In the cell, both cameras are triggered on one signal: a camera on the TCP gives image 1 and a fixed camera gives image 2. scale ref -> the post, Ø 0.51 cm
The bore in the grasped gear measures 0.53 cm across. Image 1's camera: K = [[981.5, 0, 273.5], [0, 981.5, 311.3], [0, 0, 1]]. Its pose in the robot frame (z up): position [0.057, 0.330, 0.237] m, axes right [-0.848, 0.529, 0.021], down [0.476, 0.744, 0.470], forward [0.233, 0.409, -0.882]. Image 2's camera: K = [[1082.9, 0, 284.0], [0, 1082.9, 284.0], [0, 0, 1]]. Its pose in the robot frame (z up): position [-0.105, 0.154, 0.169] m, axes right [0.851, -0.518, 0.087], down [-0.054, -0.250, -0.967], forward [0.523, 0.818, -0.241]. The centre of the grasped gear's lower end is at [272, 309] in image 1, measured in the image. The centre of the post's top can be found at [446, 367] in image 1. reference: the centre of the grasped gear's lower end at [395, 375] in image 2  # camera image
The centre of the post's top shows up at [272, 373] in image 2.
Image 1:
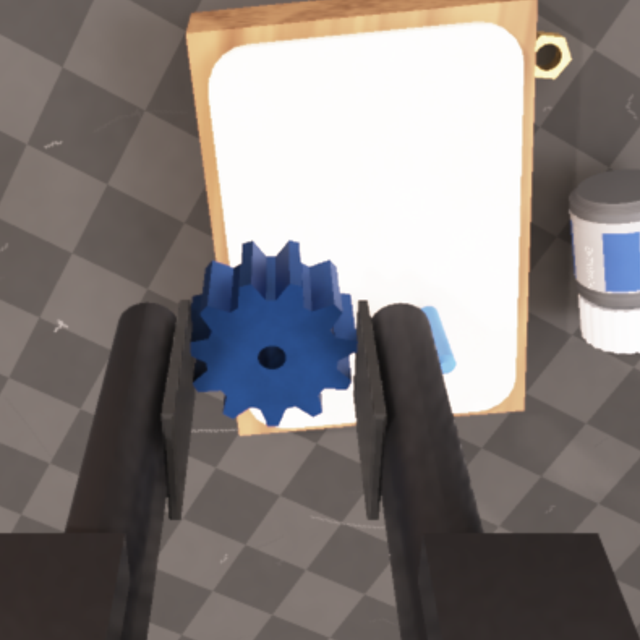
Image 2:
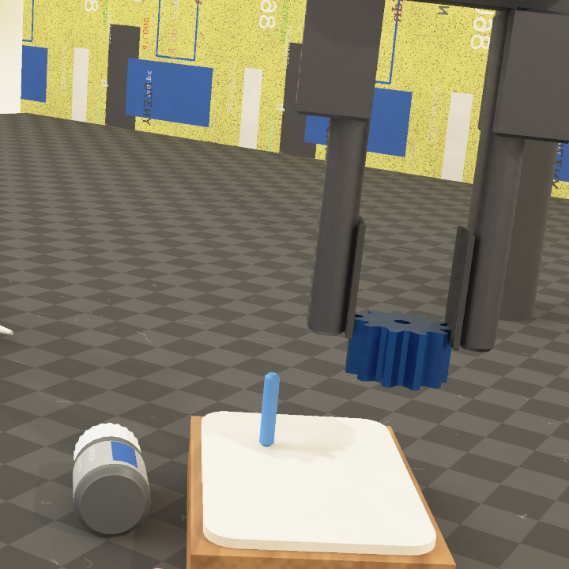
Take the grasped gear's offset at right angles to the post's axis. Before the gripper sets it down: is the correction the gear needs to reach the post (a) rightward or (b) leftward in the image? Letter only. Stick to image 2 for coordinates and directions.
b
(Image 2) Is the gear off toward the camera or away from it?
toward
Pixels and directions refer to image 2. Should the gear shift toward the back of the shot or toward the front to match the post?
Toward the back
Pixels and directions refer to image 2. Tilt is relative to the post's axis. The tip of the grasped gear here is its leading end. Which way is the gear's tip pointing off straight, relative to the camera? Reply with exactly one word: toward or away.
toward
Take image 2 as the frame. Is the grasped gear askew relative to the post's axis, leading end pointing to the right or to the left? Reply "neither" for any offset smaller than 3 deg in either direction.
neither
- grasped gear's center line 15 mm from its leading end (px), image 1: [272, 350]
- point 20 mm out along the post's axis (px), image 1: [463, 418]
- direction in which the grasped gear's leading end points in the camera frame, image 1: [0.00, -0.52, 0.85]
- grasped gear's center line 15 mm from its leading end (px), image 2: [401, 329]
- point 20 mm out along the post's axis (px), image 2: [277, 316]
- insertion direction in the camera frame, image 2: [-0.09, 0.97, 0.24]
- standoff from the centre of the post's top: 9.9 mm
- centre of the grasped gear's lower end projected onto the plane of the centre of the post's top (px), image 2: [391, 404]
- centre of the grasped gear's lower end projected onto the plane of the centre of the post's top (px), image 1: [271, 287]
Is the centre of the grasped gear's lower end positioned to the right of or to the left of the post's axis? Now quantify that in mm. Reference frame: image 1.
left, 33.5 mm
